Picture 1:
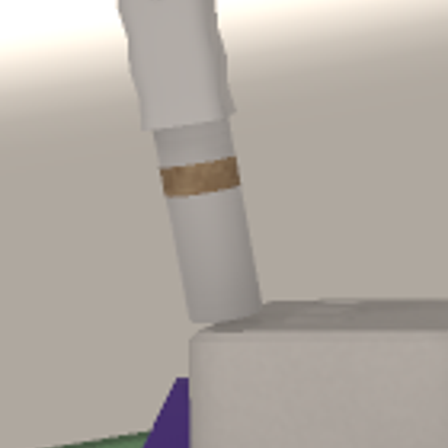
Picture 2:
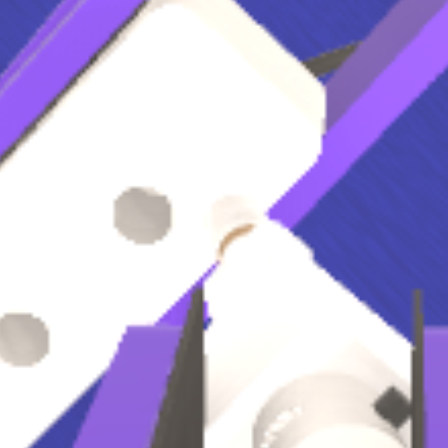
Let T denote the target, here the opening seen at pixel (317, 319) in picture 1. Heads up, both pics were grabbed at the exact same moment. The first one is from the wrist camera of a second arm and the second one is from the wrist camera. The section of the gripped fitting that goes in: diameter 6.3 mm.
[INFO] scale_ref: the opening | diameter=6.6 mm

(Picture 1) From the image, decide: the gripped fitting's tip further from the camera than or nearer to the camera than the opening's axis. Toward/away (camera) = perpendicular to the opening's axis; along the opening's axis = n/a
Nearer

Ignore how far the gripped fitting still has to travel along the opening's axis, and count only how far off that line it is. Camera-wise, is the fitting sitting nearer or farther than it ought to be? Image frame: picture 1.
nearer

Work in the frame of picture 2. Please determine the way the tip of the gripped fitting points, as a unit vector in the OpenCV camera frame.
[-0.20, -0.37, 0.91]

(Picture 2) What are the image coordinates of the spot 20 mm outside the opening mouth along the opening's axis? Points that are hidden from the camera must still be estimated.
[117, 283]

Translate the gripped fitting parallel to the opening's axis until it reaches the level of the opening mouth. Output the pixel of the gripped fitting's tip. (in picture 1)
[226, 324]

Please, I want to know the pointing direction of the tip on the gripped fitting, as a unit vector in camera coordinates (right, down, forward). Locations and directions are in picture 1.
[0.15, 0.96, 0.23]

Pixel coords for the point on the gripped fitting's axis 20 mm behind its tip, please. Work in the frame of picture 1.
[181, 76]

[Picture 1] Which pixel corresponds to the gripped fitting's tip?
[226, 315]

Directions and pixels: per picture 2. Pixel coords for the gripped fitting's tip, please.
[235, 220]

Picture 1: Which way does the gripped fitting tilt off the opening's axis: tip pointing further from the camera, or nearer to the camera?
Further

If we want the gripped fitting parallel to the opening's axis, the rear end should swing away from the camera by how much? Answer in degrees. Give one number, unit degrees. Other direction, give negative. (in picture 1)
8

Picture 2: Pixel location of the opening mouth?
[142, 215]

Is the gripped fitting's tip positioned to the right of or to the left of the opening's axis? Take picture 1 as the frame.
Left

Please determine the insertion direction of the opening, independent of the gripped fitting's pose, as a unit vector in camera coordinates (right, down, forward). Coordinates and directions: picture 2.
[0.00, -0.37, 0.93]

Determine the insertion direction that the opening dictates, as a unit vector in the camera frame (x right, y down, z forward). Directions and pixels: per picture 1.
[0.01, 1.00, 0.09]

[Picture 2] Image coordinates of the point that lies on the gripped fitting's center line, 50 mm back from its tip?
[313, 416]

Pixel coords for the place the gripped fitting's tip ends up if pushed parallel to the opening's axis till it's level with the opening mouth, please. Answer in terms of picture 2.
[236, 218]

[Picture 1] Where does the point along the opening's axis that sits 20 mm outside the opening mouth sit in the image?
[314, 90]

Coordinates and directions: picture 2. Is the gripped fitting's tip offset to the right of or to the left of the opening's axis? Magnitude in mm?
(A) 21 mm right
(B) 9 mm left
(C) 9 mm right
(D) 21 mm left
C

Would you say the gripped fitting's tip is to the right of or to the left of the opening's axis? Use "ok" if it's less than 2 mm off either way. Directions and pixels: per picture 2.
Right
